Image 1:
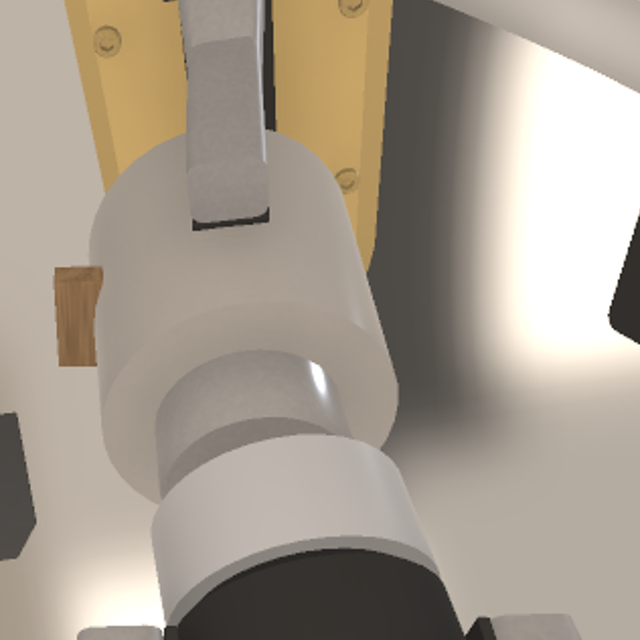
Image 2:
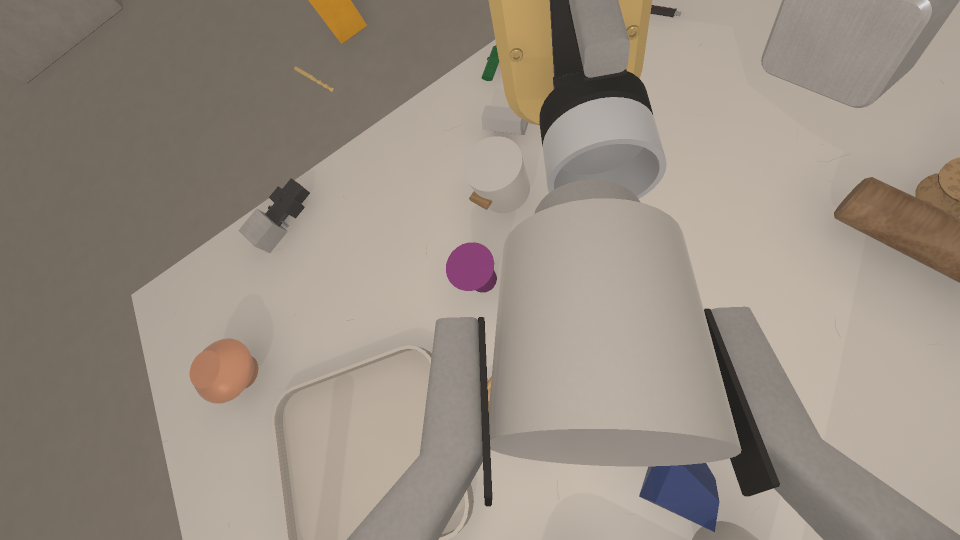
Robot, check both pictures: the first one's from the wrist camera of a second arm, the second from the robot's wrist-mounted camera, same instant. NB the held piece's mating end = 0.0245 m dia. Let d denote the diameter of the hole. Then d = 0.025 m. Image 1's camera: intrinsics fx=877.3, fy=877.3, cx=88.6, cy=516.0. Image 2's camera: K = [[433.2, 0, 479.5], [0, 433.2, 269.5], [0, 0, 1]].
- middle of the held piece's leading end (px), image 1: (258, 487)
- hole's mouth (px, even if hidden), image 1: (275, 519)
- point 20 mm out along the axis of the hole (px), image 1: (240, 391)
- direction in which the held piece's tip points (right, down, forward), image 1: [0.00, 0.75, -0.66]
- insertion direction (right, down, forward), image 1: [0.09, 0.80, -0.60]
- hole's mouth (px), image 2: (605, 179)
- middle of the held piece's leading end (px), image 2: (586, 213)
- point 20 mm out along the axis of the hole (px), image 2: (619, 251)
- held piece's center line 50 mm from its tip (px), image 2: (604, 438)
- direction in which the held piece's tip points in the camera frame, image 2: [0.06, -0.86, 0.50]
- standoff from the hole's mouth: 9.3 mm
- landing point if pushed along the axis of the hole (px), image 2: (580, 180)
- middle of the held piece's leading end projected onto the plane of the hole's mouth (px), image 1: (275, 549)
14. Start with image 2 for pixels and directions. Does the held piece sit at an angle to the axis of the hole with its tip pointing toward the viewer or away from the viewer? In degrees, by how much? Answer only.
away, 6°
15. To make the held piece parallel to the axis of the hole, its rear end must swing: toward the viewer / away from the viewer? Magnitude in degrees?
away, 6°
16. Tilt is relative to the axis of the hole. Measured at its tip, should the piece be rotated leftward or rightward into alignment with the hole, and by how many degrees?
Leftward, 4°
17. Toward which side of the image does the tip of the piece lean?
Right
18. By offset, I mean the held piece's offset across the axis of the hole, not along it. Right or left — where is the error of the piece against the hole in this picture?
Left
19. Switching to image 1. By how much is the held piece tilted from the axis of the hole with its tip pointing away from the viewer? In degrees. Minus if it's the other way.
-6
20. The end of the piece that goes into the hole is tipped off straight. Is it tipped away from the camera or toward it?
toward
